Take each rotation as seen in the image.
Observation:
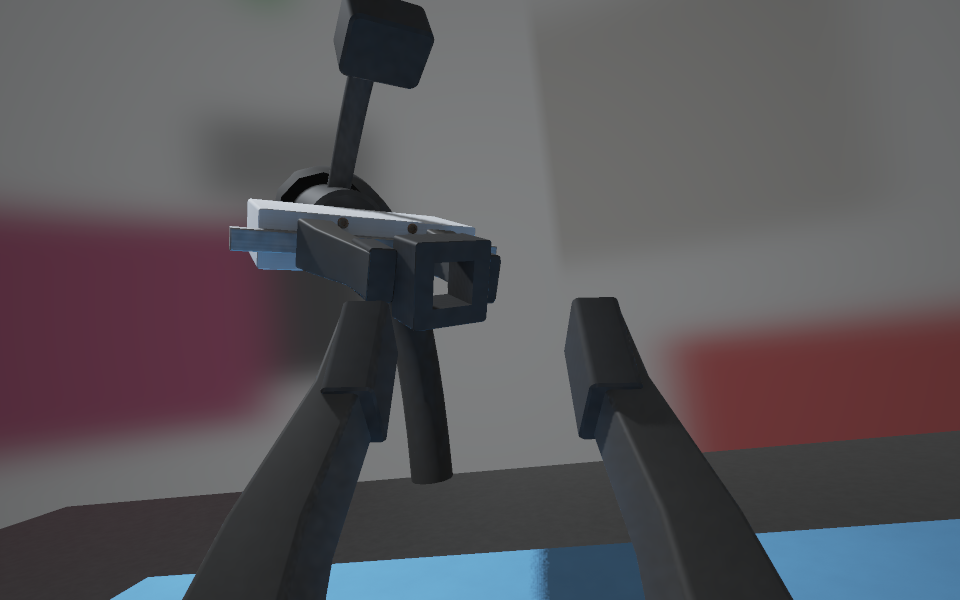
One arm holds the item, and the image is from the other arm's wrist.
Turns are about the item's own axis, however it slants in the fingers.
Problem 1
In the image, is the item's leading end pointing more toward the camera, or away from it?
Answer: toward

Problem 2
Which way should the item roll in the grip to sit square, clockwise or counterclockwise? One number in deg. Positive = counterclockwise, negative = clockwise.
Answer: -5
